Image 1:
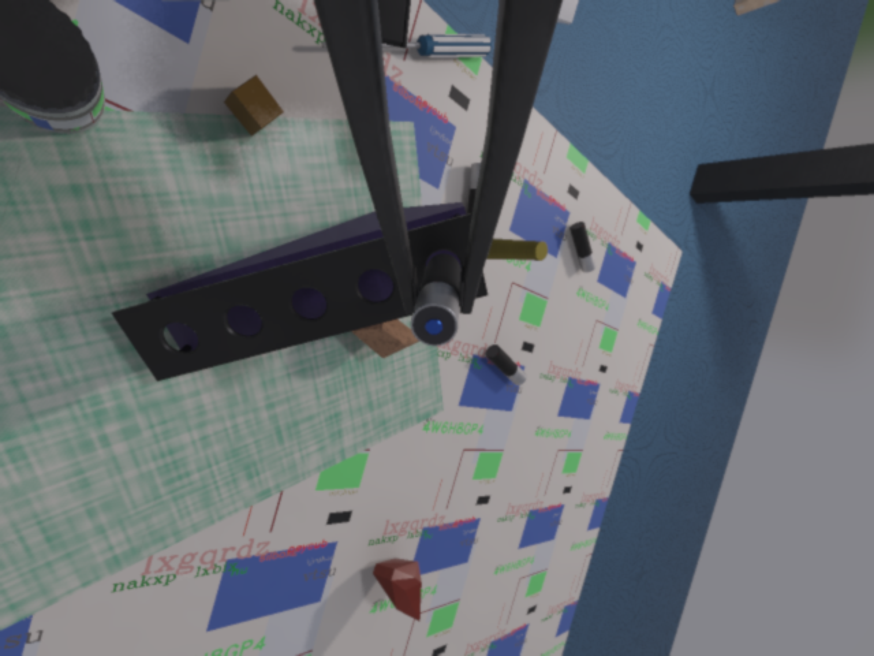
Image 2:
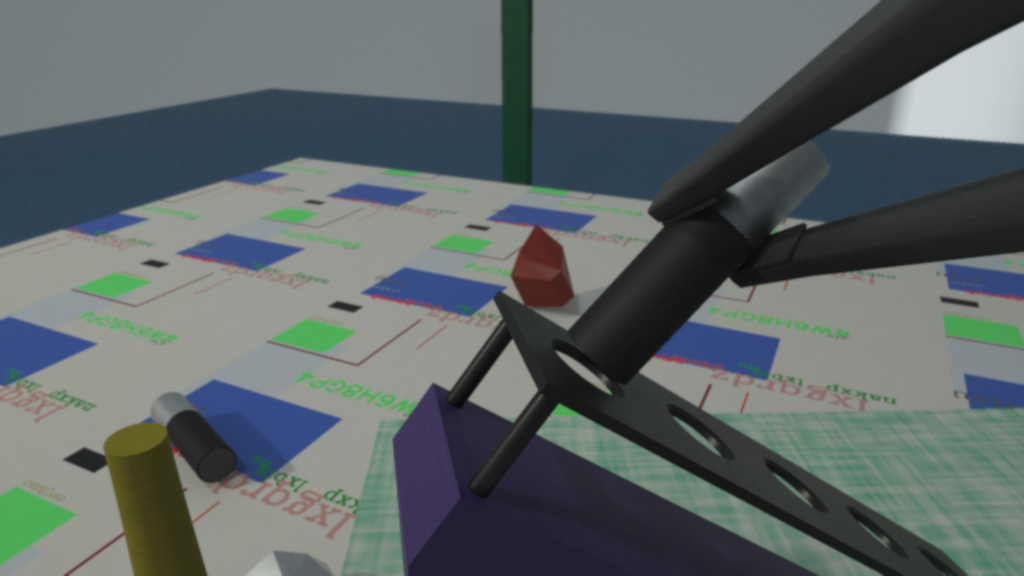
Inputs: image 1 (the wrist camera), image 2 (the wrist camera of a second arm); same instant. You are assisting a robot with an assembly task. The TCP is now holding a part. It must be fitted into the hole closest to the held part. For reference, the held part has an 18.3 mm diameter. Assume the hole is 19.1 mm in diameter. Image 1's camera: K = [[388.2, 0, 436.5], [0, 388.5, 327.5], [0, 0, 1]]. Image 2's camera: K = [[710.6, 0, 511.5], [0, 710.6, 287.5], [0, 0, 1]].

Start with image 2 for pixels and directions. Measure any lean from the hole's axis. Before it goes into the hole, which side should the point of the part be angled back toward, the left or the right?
It should be angled back toward the right.

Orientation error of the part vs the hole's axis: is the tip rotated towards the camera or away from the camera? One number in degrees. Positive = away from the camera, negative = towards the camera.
-5

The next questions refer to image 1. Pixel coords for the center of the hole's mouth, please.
(443, 268)

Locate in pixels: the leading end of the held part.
(443, 270)

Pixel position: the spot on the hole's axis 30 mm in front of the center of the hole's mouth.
(447, 286)

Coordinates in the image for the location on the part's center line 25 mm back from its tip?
(440, 287)

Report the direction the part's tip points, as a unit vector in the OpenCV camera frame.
[0.07, -0.46, 0.89]

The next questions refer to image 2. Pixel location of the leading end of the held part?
(595, 358)

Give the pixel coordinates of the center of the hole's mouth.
(587, 367)

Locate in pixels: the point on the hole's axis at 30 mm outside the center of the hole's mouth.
(667, 263)

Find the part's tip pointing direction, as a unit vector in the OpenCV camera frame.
[-0.66, 0.74, 0.14]

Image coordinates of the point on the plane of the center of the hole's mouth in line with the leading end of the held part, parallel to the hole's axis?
(588, 367)

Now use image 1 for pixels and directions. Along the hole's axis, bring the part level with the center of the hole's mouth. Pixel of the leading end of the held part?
(443, 268)

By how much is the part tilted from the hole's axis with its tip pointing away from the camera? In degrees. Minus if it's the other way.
-1

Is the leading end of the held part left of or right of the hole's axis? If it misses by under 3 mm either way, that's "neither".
neither
